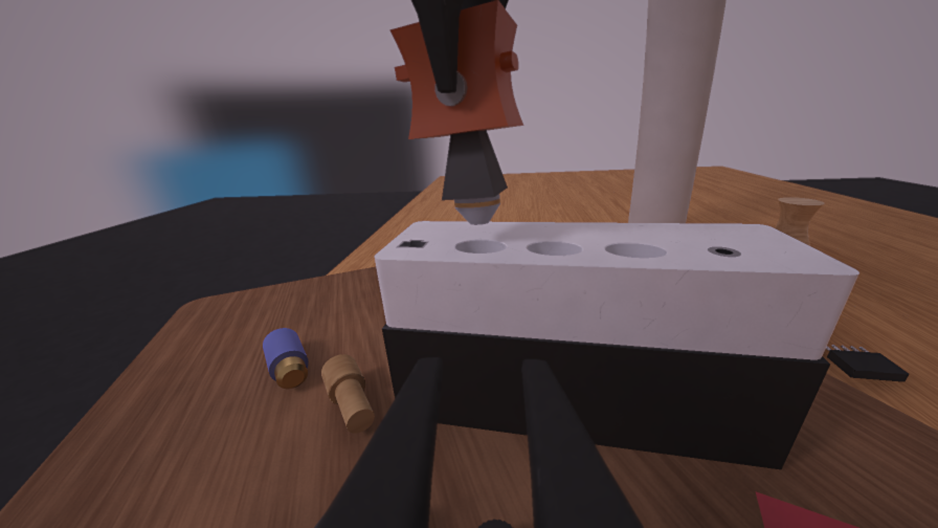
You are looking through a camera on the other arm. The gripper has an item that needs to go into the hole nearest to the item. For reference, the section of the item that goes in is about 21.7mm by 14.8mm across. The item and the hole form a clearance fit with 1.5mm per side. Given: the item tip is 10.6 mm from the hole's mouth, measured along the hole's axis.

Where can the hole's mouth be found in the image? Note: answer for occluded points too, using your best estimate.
(480, 246)

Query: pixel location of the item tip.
(479, 223)

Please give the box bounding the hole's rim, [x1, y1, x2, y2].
[455, 239, 506, 253]

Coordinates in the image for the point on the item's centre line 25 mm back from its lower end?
(473, 168)

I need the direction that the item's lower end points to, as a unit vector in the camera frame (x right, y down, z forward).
[0.12, 0.94, 0.33]

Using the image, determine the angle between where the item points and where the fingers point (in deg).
6

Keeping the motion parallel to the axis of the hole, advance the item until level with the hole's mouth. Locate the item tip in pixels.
(480, 244)

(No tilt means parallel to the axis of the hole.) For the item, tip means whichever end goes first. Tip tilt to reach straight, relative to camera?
4° away from the camera.

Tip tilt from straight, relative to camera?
4° toward the camera.

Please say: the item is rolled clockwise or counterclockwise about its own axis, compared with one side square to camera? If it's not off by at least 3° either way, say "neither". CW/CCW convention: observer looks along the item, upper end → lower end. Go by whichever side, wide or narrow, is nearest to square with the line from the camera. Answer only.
clockwise

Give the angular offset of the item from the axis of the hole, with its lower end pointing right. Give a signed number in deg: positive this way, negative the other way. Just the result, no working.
4

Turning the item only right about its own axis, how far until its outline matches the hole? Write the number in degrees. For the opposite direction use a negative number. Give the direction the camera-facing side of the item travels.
7
